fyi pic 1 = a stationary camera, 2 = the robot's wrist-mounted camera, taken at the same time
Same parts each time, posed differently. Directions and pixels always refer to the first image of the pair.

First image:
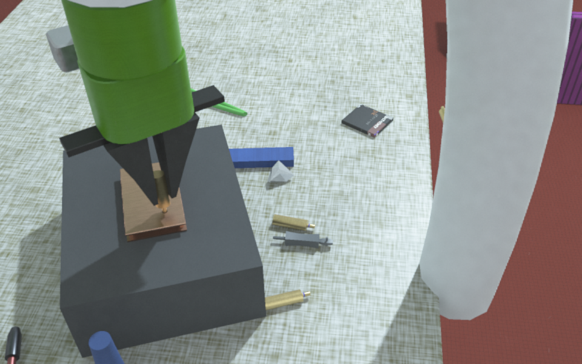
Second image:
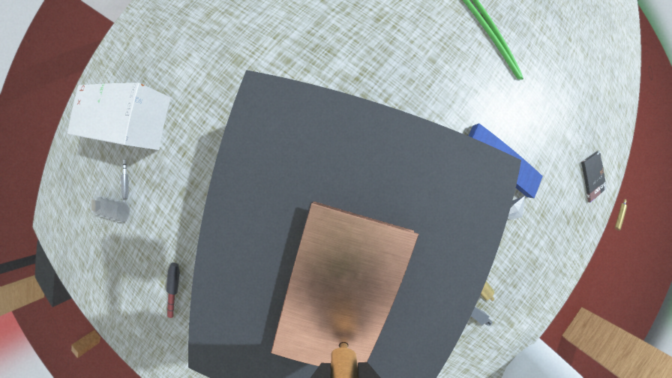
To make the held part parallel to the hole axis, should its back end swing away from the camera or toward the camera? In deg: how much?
0°
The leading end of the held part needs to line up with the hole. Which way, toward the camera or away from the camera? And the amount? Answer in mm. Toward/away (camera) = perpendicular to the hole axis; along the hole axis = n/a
0 mm
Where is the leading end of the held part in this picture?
(164, 211)
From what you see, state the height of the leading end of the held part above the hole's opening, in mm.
0 mm

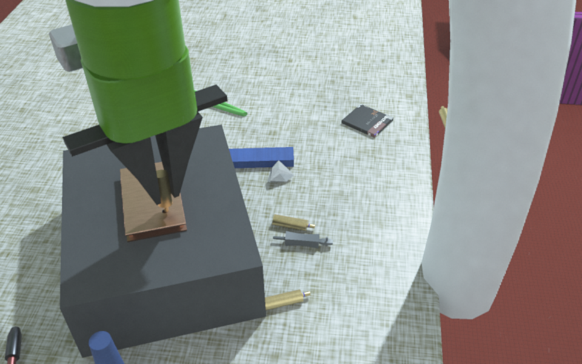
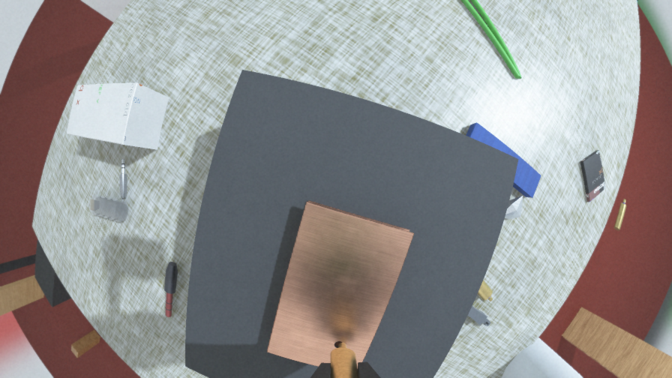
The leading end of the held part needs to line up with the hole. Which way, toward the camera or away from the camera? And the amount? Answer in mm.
0 mm
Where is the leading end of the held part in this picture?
(166, 210)
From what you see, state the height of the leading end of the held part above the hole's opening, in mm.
0 mm
